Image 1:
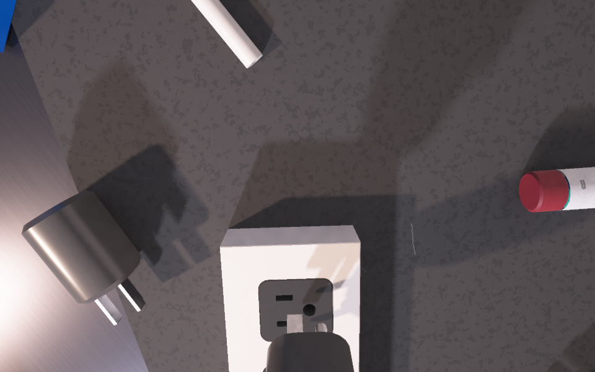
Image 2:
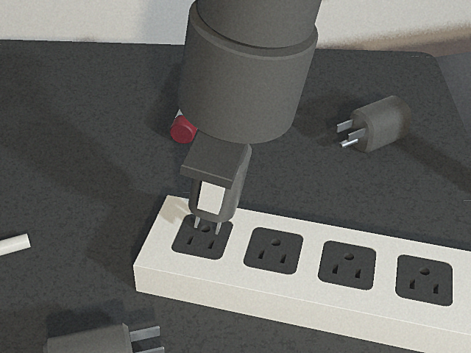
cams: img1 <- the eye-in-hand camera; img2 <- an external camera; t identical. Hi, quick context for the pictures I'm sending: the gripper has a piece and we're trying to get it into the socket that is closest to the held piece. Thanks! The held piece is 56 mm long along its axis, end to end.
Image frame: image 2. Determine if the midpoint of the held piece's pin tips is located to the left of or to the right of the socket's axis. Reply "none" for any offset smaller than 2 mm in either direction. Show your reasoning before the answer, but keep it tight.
Tip at (209, 221), socket at (202, 235)
Gap along the axis ≈ 8.3 mm
Pushed straight in, it lands at (209, 231)
Its miss has a component of 7.0 px to the right
Scale that way ≈ 1.7 px/mm
Offset = 7.0 / 1.7 = 4.1 mm
So: right
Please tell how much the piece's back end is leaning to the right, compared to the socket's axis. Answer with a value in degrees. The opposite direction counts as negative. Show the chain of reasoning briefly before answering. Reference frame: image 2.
Tip at (209, 221)
10 mm back along its center line: (212, 209)
If it were straight, that would be at (209, 209)
The difference has a component of 2.7 px to the right
At about 1.75 px/mm, that's 2.7 / 1.75 = 1.5 mm
Its back end leans asin(1.5 / 10) = 9° that way, so its tip points to the left
So: 9
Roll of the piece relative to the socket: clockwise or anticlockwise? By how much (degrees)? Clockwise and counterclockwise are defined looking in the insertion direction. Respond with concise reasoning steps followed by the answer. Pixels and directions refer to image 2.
Across its tip, its midline runs from (198, 217) to (221, 225)
Matched to the socket, that would run from (198, 217) to (221, 225)
So it's rolled about 0°
So: 0 degrees
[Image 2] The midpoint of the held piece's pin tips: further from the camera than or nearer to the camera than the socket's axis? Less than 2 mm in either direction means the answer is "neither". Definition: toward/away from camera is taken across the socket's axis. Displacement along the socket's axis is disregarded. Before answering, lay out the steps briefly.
Image 2: tip at (209, 221), socket at (202, 235)
Image 1: tip at (307, 326), socket at (296, 310)
Let g be the gap along the axis, d the offset away from image 2's camera, and s the offset to the right in image 2
s ≈ 4.1 mm
In image 2 it looks 8.1 mm out along the axis: 0.69 g + 0.72 d - 0.01 s = 8.1
In image 1 it looks 4.3 mm across the axis (right is positive): 0.96 d + 0.28 s = 4.3
Solving: g = 8.4 mm, d = 3.3 mm
So: further
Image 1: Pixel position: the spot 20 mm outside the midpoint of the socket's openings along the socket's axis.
(297, 337)
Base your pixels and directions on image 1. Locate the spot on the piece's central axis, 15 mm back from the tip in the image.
(308, 353)
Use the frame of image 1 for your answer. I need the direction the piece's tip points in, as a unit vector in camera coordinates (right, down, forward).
[-0.02, -0.38, 0.92]
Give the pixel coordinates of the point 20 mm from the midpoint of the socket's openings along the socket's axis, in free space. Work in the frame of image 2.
(202, 211)
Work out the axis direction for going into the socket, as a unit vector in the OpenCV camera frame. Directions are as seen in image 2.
[-0.02, 0.75, 0.66]
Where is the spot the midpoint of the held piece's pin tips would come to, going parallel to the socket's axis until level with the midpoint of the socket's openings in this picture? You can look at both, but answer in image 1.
(306, 316)
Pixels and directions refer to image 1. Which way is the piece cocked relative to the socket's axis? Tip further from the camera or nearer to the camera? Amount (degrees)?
9 degrees nearer
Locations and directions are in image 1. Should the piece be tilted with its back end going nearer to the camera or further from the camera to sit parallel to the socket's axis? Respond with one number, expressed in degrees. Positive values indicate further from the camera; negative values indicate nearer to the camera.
-9
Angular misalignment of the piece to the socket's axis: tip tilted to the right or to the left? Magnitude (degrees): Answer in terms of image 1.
1 degree right
